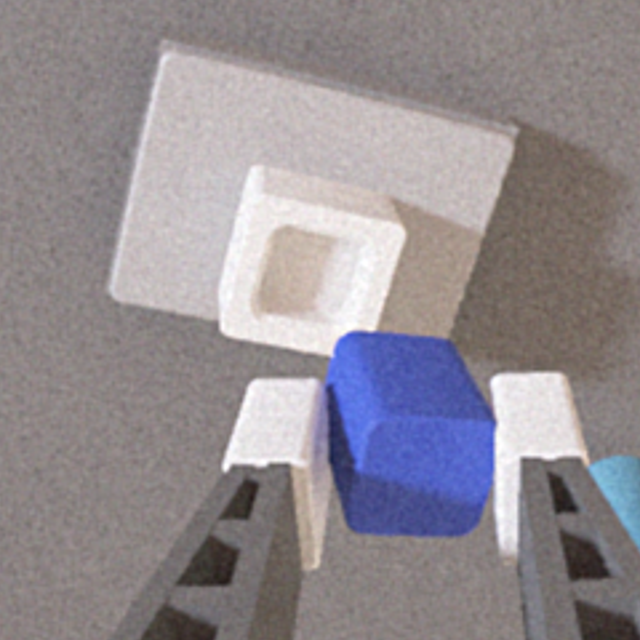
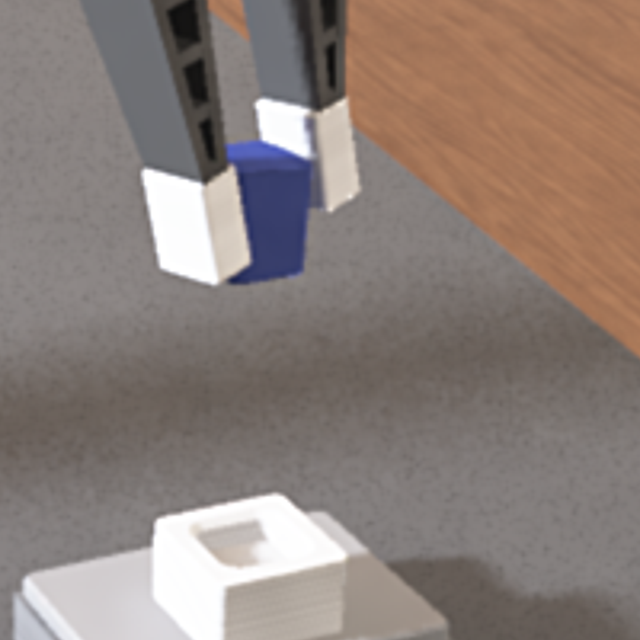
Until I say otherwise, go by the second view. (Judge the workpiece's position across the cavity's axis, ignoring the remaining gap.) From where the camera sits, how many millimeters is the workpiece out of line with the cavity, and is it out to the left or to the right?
3 mm, to the left
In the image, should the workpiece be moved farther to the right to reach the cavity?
Yes
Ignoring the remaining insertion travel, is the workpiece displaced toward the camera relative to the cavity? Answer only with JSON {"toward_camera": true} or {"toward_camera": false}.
{"toward_camera": false}
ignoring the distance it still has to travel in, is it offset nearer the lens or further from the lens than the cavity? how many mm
further from the lens, 11 mm
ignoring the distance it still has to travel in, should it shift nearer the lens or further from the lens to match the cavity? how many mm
nearer the lens, 11 mm
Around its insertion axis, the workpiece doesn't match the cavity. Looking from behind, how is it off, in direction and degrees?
Counter-clockwise by 4°
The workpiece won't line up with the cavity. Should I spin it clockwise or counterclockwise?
Spin it 4° clockwise.
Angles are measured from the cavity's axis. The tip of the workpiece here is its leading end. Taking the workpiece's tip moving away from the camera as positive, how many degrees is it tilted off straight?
-2°
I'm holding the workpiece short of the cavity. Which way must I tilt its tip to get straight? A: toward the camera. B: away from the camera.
B
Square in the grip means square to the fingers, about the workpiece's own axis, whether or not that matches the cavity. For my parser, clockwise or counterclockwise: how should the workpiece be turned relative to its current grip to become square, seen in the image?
counterclockwise
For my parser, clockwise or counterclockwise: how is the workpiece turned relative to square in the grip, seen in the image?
clockwise
